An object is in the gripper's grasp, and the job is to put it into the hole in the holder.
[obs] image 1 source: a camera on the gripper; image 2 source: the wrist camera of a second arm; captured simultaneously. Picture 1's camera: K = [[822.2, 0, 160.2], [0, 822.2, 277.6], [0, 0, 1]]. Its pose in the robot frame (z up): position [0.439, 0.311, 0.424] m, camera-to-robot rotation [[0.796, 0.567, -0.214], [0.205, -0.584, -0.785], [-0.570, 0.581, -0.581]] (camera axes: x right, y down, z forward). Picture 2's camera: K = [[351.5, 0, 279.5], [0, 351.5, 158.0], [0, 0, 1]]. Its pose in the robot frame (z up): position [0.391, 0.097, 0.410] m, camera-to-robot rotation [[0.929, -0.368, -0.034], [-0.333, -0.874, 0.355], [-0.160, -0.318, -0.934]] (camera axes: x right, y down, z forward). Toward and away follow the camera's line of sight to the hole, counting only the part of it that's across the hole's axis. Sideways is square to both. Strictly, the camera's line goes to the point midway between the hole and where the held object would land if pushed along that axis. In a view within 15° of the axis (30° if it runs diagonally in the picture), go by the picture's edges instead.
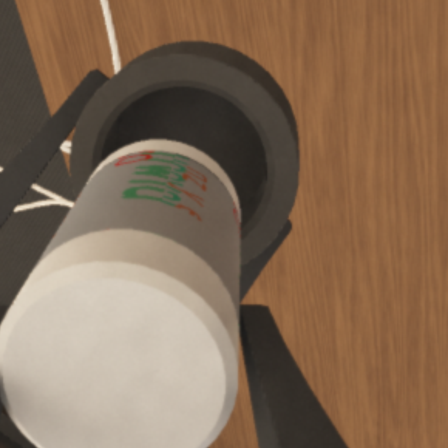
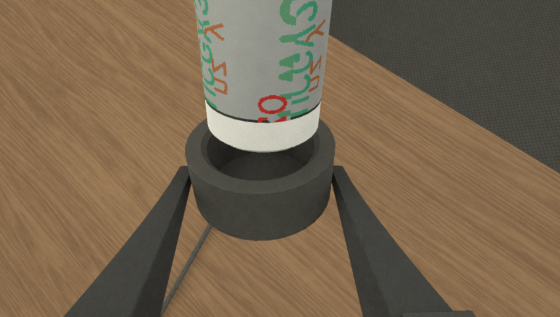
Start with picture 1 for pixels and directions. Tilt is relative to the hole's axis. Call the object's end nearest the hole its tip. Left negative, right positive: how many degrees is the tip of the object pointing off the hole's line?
-3°
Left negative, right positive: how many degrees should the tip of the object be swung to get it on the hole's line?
3°
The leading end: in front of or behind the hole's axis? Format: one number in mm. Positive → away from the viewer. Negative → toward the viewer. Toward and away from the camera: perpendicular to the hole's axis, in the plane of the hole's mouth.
8.3
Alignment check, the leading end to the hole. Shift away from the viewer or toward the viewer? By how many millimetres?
toward, 8.3 mm
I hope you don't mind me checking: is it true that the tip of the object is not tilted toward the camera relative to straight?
Yes
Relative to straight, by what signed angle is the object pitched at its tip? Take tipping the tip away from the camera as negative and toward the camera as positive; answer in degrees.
-2°
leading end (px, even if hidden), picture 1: (160,216)
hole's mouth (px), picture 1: (181,173)
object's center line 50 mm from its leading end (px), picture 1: (137,296)
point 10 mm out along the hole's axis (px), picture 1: (177,184)
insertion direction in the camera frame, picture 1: [0.15, -0.39, 0.91]
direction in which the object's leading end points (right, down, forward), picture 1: [0.09, -0.39, 0.92]
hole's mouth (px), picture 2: (260,140)
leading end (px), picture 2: (263,123)
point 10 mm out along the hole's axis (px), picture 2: (259,119)
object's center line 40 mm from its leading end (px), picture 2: (263,9)
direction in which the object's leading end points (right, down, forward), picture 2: [-0.03, 0.80, 0.60]
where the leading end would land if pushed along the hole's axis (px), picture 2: (264,152)
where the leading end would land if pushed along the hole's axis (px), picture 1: (168,199)
